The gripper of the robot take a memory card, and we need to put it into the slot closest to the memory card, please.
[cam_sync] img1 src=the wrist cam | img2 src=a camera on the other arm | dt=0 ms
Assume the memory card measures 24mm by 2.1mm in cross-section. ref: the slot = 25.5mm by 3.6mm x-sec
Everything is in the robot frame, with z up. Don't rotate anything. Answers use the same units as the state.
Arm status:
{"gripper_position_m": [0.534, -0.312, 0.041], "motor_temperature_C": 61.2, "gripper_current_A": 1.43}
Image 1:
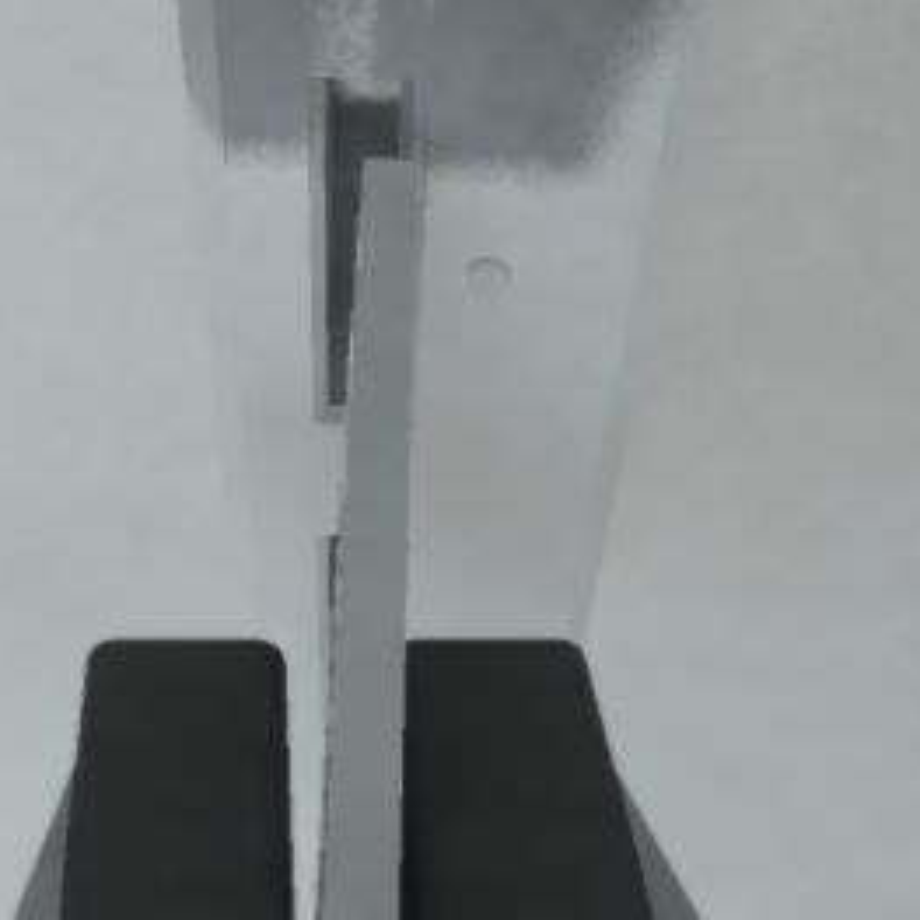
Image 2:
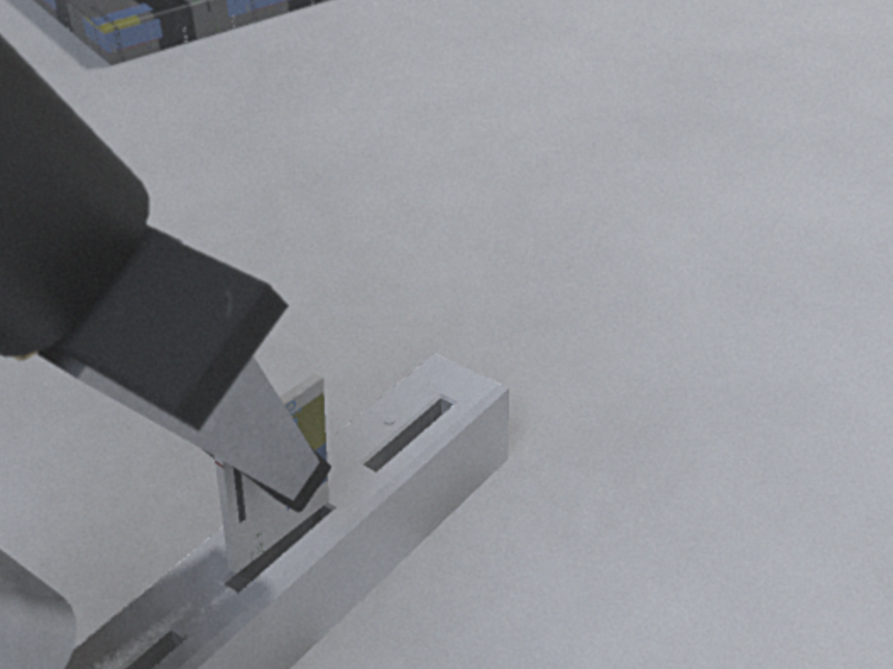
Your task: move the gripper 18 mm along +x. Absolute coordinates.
[0.552, -0.312, 0.041]

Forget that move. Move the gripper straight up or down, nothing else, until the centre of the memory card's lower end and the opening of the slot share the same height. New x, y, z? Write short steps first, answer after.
Now at [0.534, -0.312, 0.041]
Move by [0.000, 0.000, -0.002]
x: 0.534 + 0.000 = 0.534
y: -0.312 + 0.000 = -0.312
z: 0.041 - 0.002 = 0.039
So: [0.534, -0.312, 0.039]
